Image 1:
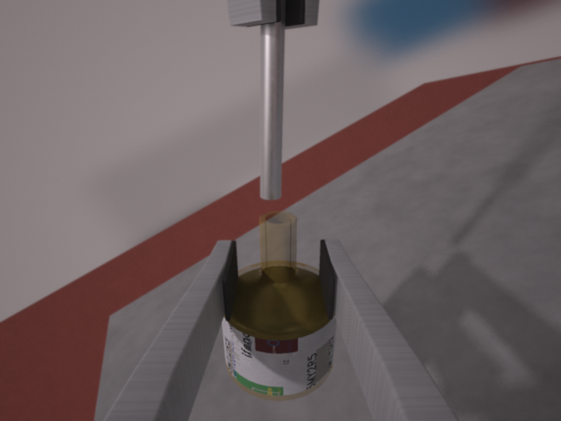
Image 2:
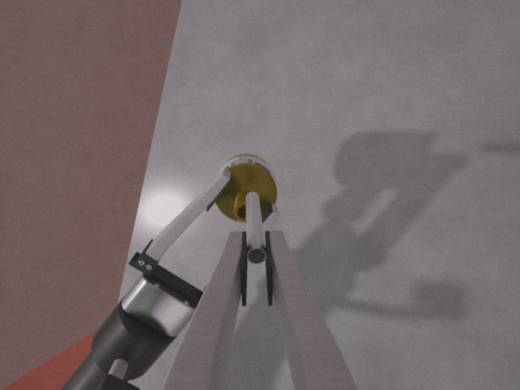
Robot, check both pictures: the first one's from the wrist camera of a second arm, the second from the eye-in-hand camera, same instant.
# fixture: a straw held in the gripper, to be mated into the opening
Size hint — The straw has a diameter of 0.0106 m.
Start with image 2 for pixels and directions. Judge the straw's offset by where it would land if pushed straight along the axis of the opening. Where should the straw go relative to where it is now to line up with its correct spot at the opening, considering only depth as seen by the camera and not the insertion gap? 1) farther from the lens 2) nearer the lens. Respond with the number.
1

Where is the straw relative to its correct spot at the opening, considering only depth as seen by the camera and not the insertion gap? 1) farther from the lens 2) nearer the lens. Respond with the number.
2

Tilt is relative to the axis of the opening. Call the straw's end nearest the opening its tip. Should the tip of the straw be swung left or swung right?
It should be swung right.

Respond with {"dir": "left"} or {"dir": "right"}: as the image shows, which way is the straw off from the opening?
{"dir": "right"}

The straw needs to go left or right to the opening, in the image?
Left

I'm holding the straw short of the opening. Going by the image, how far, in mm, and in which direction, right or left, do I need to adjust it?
6.2 mm, left
